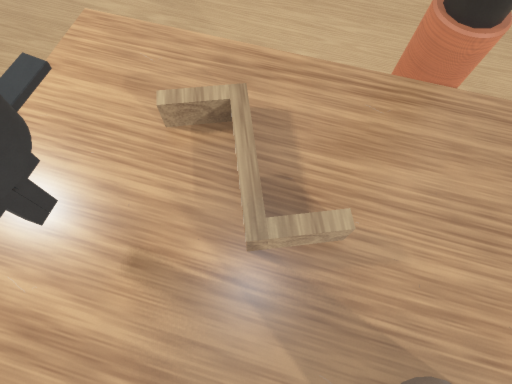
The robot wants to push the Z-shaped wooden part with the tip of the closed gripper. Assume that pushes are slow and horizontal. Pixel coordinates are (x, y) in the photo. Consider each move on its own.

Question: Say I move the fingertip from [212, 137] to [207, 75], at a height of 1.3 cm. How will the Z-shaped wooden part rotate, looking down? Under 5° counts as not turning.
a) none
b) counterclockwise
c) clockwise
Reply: c

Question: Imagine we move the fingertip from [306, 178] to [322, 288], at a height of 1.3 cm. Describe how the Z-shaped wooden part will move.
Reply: It slides, and turns clockwise by about 20° (seen from above).

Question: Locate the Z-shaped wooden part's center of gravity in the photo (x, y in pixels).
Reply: [246, 162]

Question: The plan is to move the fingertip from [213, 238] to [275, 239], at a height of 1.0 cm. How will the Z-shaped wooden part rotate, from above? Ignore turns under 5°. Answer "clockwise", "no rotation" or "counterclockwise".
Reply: counterclockwise

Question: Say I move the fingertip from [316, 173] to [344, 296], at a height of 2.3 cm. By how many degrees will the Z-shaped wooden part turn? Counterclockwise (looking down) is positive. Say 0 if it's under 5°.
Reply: -21

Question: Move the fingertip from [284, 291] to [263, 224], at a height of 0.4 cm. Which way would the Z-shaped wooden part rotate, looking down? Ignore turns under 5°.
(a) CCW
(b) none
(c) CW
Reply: b
